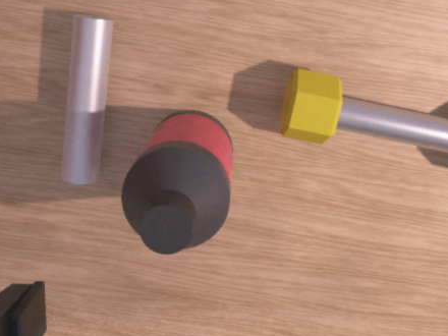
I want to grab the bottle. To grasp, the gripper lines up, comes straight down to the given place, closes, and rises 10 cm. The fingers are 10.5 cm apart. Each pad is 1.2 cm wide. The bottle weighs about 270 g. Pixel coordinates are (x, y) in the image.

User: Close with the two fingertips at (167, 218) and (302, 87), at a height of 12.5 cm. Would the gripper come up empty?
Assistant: Yes
